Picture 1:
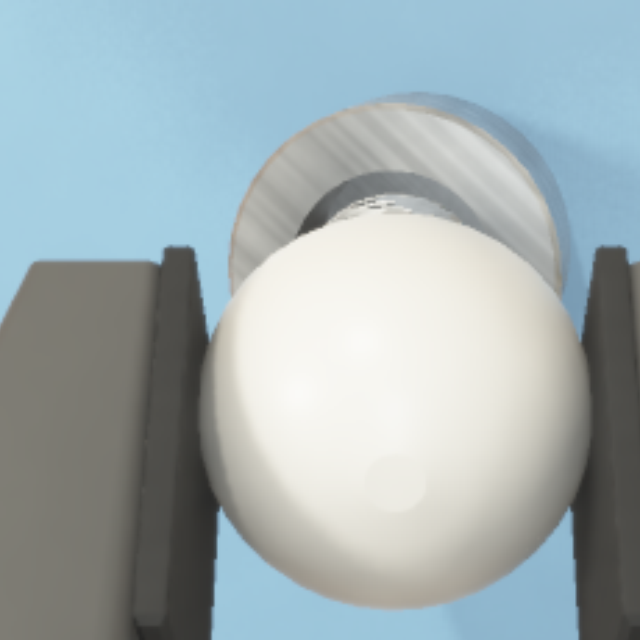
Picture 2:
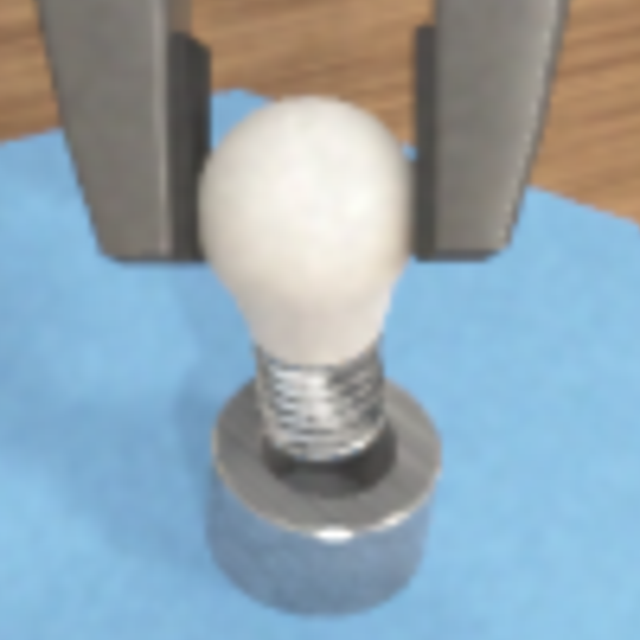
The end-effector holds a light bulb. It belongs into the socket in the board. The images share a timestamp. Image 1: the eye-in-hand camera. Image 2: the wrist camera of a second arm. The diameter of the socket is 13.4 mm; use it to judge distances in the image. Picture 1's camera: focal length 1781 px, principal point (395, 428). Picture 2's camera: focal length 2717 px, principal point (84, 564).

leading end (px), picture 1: (395, 282)
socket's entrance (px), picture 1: (391, 274)
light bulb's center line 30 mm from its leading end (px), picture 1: (395, 449)
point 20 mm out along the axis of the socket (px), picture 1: (338, 331)
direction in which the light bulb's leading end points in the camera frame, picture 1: [0.00, -0.34, 0.94]
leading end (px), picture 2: (322, 419)
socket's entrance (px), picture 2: (327, 443)
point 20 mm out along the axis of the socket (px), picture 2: (346, 297)
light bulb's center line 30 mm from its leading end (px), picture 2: (304, 162)
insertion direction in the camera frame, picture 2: [-0.02, 0.61, 0.79]
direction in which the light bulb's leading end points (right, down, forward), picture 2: [0.11, 0.70, 0.71]
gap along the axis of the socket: 3.5 mm
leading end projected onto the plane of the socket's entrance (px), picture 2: (319, 443)
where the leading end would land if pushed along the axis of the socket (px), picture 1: (402, 274)

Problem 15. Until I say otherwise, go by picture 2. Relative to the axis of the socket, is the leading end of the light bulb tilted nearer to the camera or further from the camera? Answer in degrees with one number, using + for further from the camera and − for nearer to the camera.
-5

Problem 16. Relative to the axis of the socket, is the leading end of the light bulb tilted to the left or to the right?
right

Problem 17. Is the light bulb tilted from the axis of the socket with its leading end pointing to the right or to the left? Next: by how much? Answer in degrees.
right, 8°
